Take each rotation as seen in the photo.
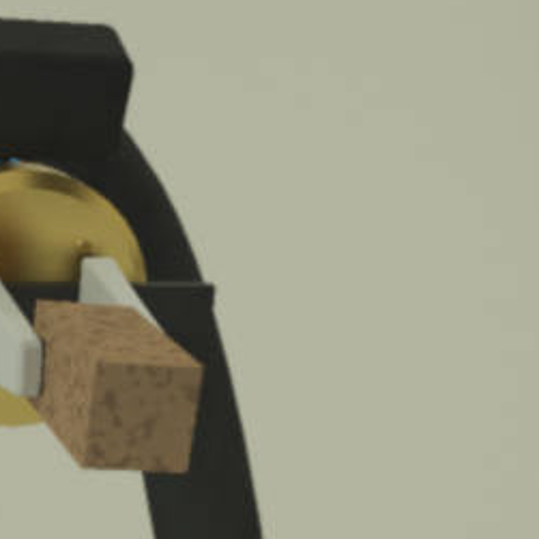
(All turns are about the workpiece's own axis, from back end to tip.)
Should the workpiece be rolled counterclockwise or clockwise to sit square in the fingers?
counterclockwise
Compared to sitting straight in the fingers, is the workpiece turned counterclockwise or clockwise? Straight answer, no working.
clockwise
